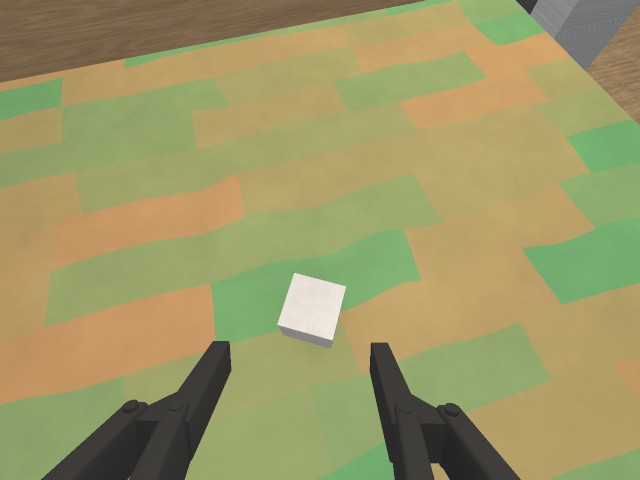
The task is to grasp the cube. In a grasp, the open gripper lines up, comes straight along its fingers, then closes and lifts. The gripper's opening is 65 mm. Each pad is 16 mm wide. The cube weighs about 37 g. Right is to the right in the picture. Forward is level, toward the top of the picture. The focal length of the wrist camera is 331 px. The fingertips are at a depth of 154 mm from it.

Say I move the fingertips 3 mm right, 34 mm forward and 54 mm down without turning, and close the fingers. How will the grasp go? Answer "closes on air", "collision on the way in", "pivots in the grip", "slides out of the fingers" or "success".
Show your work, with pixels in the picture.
Open fingertips: (261, 311) and (359, 312)
Their height above the table: 19 mm
Way in: clear.
The fingers overlap it by 24 mm from their tips.
Width at the pads: 39 mm
Once gripped, the pads press on it head-on.
Weight: about 37 g
Center of mass: (313, 311)
The pads can hold that.
Answer: success
